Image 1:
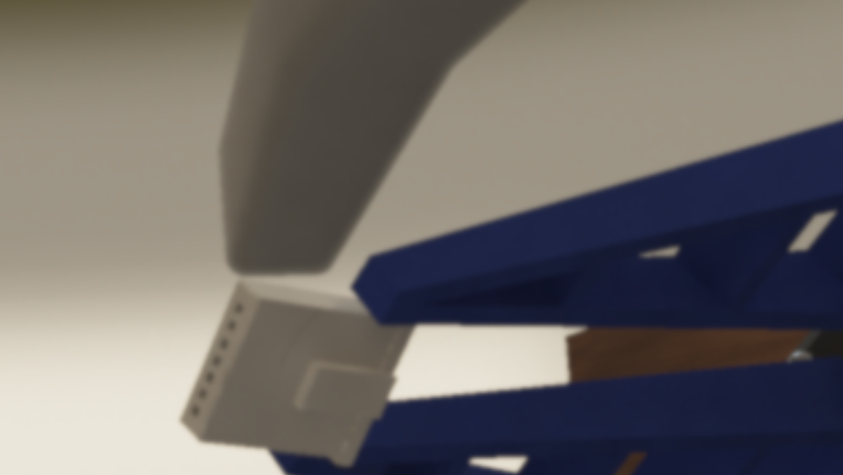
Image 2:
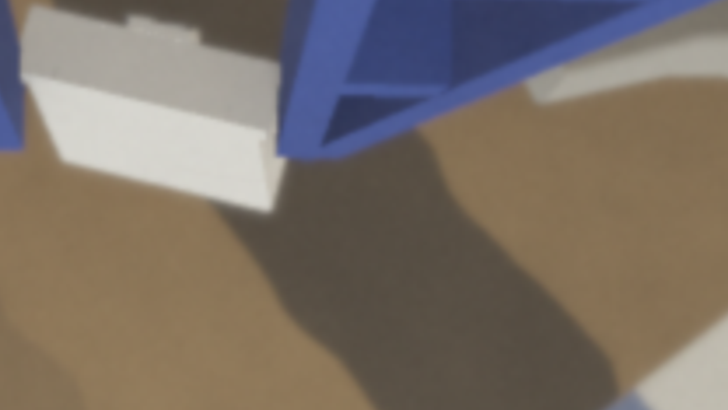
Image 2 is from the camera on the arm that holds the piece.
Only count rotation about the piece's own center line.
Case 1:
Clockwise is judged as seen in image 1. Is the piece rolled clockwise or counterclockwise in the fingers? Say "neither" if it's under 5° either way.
counterclockwise

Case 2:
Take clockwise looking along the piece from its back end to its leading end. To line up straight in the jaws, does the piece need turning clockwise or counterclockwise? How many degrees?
counterclockwise, 14°

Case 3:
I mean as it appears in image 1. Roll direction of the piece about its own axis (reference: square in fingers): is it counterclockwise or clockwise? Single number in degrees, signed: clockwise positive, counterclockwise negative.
-14
